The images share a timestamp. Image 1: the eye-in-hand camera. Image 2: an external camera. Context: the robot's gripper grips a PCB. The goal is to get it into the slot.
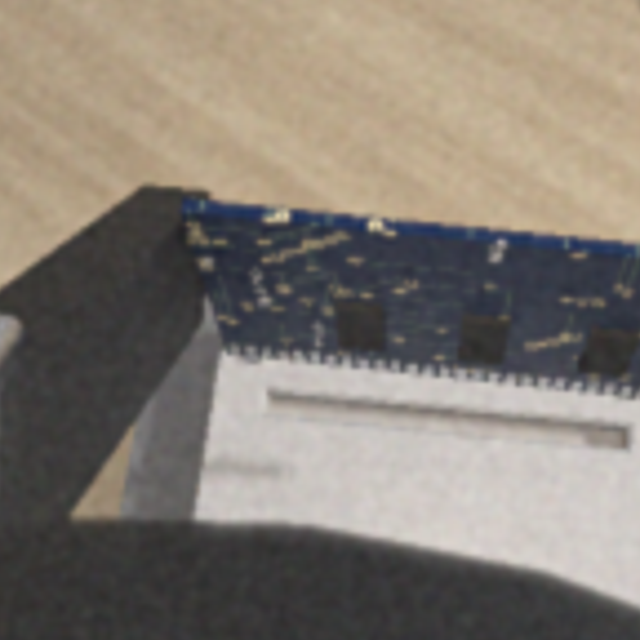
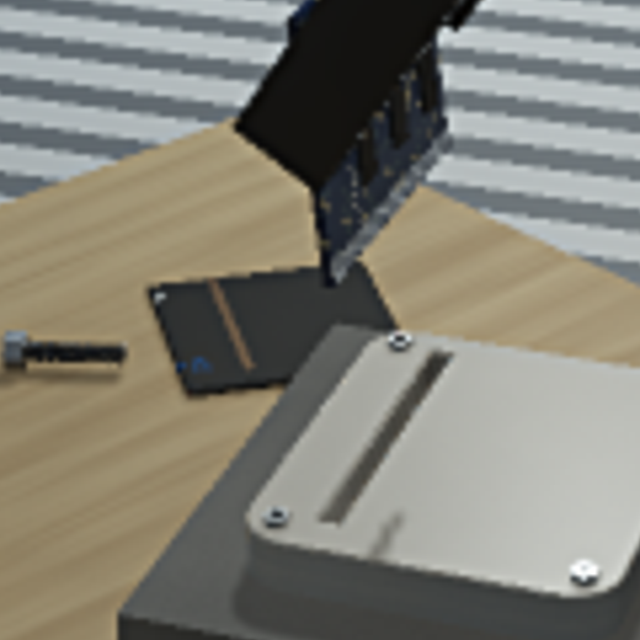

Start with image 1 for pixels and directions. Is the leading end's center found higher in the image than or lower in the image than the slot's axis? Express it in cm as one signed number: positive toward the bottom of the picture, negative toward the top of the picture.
0.1

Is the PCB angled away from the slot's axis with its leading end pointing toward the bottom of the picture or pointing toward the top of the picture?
down

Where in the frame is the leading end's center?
(439, 371)

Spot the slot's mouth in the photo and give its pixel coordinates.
(444, 419)

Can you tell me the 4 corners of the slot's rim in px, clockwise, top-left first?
(266, 391), (627, 425), (627, 448), (263, 413)

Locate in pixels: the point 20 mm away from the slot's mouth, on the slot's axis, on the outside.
(443, 394)

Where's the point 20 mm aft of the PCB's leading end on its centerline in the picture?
(444, 312)

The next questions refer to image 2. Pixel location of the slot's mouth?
(388, 432)

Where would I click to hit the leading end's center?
(390, 215)

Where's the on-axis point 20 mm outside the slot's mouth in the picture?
(387, 322)

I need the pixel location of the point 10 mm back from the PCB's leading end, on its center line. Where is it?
(382, 154)

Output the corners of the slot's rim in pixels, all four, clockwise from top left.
(432, 351), (450, 354), (339, 522), (319, 518)

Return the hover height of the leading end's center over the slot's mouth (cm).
3.9

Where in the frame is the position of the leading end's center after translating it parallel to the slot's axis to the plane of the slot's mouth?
(391, 434)

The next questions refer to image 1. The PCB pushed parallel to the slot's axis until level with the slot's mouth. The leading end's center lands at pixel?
(441, 423)
